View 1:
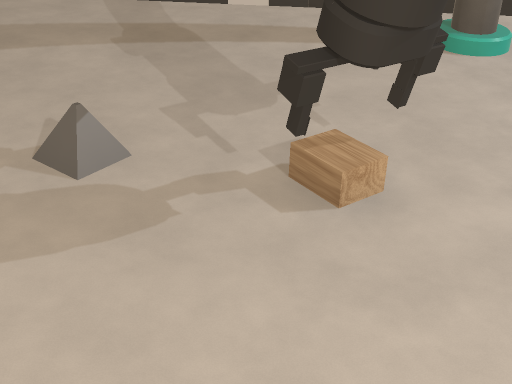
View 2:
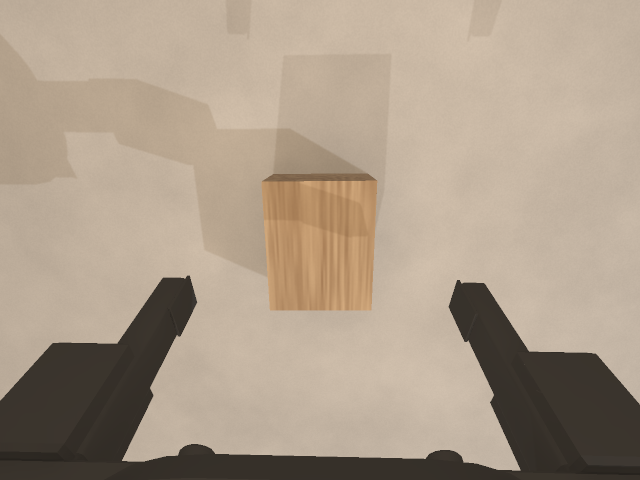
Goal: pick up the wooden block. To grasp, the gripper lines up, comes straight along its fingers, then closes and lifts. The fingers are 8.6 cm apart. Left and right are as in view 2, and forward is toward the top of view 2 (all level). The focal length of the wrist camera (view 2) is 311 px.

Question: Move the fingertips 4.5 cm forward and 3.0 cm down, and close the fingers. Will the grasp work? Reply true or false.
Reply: false

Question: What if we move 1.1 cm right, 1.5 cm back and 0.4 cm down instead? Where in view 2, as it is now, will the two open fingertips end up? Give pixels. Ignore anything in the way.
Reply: (235, 322) and (475, 327)

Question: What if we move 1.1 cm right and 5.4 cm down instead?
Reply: (259, 240) and (432, 242)

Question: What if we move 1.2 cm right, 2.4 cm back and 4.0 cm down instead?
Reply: (258, 297) and (438, 300)

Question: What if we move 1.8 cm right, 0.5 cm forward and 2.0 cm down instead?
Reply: (258, 255) and (480, 259)

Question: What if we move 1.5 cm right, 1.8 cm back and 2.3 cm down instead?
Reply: (255, 303) and (460, 307)

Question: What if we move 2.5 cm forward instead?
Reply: (183, 215) and (463, 219)

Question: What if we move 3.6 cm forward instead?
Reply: (178, 179) and (468, 183)
